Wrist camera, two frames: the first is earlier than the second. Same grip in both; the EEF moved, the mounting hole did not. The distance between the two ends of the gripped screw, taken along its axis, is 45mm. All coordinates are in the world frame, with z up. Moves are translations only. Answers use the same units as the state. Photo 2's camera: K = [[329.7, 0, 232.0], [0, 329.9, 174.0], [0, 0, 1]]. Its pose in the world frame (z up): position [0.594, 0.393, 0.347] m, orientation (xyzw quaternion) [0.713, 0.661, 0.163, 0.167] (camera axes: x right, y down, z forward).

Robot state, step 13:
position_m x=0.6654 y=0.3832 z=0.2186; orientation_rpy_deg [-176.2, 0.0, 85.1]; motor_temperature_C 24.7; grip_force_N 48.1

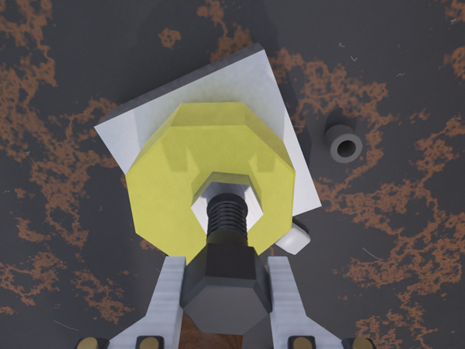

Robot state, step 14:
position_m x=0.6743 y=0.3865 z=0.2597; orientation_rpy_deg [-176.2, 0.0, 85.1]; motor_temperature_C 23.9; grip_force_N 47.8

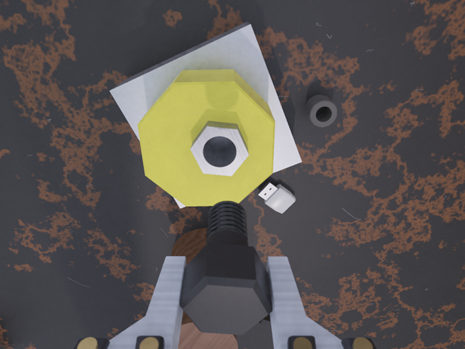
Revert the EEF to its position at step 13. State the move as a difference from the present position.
x=-0.0089 y=-0.0033 z=-0.0411
